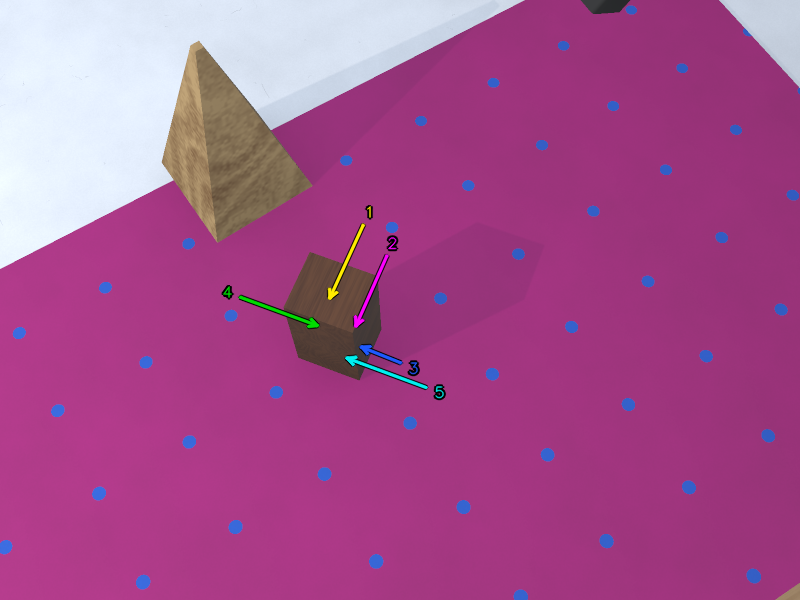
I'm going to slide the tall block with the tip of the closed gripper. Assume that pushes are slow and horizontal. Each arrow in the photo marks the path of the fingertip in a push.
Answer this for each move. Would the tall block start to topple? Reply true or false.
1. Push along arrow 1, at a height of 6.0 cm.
true
